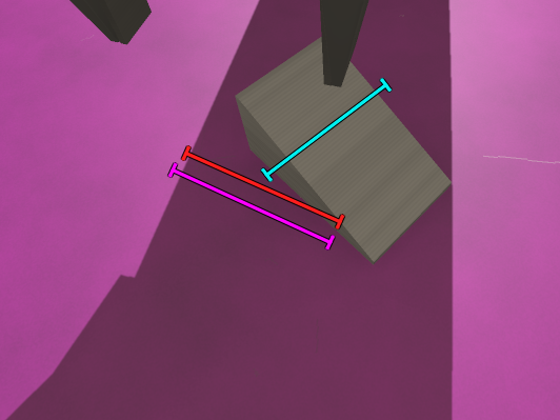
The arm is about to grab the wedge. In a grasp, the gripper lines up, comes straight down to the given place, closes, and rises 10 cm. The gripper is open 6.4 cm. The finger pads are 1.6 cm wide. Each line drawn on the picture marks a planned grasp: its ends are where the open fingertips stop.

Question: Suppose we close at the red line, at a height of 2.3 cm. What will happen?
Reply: The fingers miss it, and close on air.
